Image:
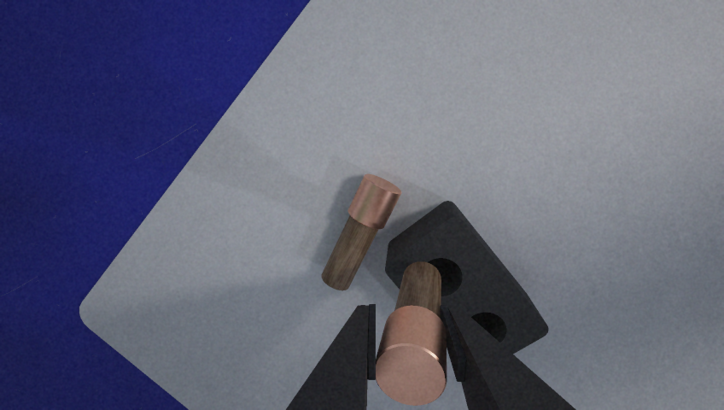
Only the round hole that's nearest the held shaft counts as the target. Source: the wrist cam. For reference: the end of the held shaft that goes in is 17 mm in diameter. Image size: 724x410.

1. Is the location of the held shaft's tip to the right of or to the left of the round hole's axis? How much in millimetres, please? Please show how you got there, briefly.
Tip at (421, 279), round hole at (440, 277)
Gap along the axis ≈ 9.8 mm
Pushed straight in, it lands at (421, 269)
Its miss has a component of 18.5 px to the left
Scale that way ≈ 2.13 px/mm
Offset = 18.5 / 2.13 = 8.7 mm
Final answer: left, 8.7 mm

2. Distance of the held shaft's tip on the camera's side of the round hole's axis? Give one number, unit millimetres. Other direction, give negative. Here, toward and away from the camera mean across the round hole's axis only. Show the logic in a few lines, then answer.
Tip at (421, 279), round hole at (440, 277)
Gap along the axis ≈ 9.8 mm
Pushed straight in, it lands at (421, 269)
Its miss has a component of 9.9 px nearer to the camera
Scale that way ≈ 1.93 px/mm
Offset = 9.9 / 1.93 = 5.1 mm
Final answer: 5.1

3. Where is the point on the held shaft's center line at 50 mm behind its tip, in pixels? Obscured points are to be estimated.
(412, 350)

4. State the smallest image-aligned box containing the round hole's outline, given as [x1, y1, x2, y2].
[419, 258, 462, 296]

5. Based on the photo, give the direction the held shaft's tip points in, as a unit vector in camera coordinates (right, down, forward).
[0.22, -0.26, 0.94]

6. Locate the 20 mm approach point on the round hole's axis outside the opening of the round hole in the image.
(445, 299)

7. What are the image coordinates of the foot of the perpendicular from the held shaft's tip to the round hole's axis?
(442, 287)

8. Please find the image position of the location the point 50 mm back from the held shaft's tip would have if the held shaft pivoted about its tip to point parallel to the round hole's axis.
(428, 351)
